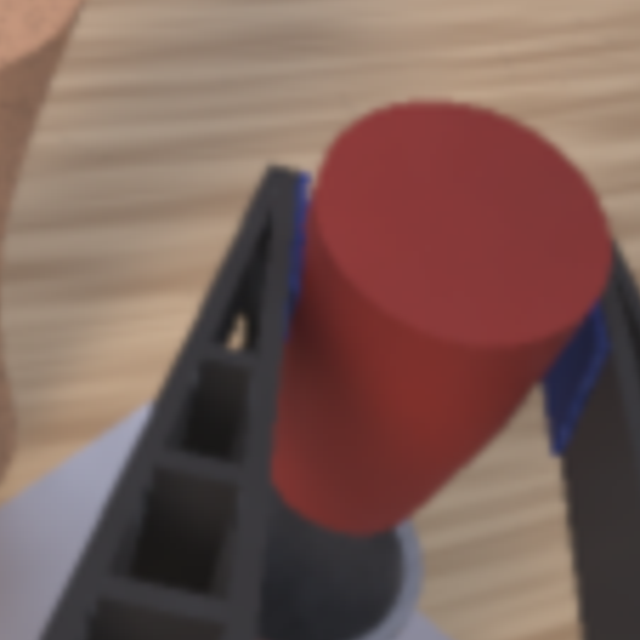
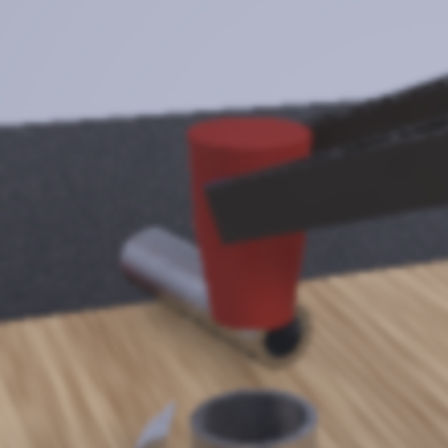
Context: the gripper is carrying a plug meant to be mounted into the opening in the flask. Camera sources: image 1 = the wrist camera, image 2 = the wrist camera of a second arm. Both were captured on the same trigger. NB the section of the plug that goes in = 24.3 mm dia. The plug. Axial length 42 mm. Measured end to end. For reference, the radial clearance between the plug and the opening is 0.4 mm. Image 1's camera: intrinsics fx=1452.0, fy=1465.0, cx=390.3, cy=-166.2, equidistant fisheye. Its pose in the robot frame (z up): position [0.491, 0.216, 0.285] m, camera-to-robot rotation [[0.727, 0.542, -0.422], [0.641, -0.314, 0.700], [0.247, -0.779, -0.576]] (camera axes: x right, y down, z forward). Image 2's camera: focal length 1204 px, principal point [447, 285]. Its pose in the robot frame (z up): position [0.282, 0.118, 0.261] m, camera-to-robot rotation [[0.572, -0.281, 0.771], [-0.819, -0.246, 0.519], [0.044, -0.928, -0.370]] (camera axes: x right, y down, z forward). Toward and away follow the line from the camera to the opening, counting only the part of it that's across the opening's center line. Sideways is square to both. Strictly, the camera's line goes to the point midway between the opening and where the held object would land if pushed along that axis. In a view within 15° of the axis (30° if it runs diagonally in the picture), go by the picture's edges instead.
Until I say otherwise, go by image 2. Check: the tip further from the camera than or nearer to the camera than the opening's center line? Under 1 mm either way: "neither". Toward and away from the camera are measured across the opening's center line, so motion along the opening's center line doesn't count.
neither
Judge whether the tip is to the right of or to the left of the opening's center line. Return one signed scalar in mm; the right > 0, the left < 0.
0.1
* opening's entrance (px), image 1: [302, 555]
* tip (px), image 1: [351, 455]
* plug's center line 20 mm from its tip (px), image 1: [399, 355]
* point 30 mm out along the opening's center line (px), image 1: [360, 436]
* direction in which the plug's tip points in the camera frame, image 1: [-0.25, 0.78, 0.58]
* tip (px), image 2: [252, 314]
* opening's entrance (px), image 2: [254, 417]
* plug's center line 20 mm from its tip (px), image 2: [251, 230]
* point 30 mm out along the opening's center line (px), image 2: [252, 298]
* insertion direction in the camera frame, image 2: [-0.04, 0.93, 0.37]
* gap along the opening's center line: 26.1 mm
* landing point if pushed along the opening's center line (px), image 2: [254, 417]
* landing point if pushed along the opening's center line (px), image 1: [301, 556]
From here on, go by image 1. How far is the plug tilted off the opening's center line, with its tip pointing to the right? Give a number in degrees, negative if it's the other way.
0
